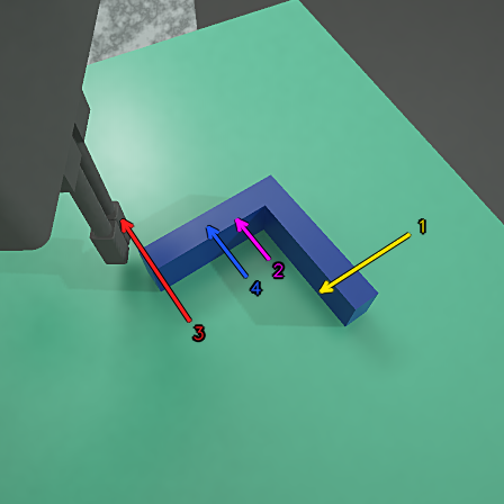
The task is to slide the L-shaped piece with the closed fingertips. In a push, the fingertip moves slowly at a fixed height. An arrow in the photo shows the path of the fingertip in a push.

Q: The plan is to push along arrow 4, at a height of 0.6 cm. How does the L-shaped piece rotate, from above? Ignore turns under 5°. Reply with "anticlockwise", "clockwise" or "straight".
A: clockwise
